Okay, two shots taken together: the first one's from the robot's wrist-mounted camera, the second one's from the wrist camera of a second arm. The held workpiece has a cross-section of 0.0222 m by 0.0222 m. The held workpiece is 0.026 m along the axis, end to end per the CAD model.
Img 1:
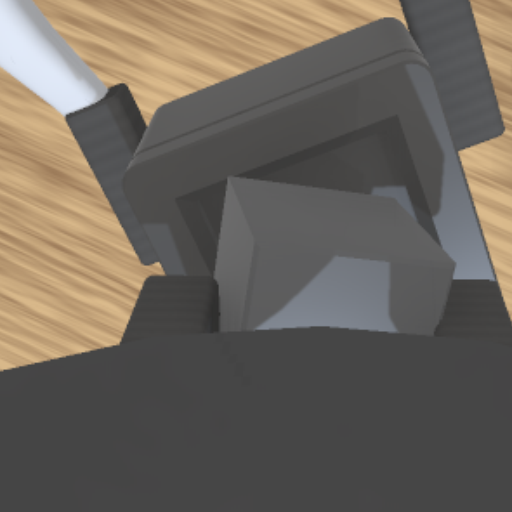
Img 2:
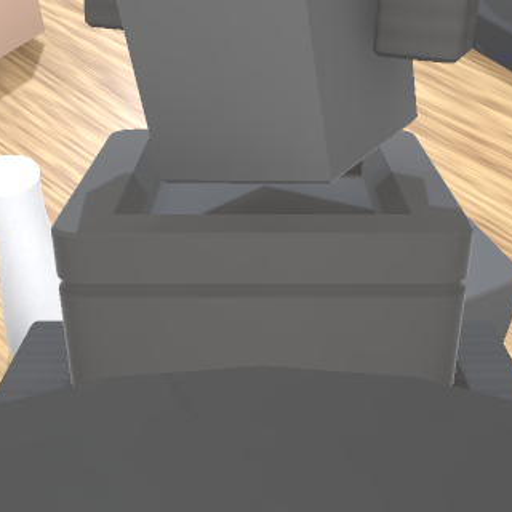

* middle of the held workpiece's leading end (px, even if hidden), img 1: [298, 266]
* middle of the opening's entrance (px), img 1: [325, 260]
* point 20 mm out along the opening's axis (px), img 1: [331, 329]
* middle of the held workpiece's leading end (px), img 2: [292, 152]
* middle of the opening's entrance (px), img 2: [262, 171]
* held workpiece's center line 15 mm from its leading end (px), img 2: [269, 15]
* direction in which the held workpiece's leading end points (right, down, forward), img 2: [0.18, 0.85, 0.50]
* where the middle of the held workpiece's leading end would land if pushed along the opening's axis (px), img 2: [291, 175]
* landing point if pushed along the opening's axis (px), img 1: [297, 257]
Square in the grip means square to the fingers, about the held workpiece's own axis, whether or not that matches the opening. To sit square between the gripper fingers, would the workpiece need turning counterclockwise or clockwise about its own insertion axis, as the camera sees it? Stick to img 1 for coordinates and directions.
Counterclockwise
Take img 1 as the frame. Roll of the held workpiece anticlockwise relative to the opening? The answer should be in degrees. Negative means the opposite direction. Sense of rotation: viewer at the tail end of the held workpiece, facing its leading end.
-32
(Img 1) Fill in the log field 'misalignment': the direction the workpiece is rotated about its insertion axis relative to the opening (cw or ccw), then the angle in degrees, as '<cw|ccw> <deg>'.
cw 32
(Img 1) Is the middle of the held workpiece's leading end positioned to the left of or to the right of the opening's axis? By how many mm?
left, 3.8 mm
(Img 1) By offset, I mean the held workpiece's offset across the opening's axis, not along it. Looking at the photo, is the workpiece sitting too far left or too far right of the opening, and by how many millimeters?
Too far left, 3.8 mm
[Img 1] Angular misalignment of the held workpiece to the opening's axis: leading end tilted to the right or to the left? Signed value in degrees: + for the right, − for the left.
-10
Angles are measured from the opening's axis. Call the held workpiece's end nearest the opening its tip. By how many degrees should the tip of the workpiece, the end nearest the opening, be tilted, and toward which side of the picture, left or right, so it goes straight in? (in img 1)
10° to the right
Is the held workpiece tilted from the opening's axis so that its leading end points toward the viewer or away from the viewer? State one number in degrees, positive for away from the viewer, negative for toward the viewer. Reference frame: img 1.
3
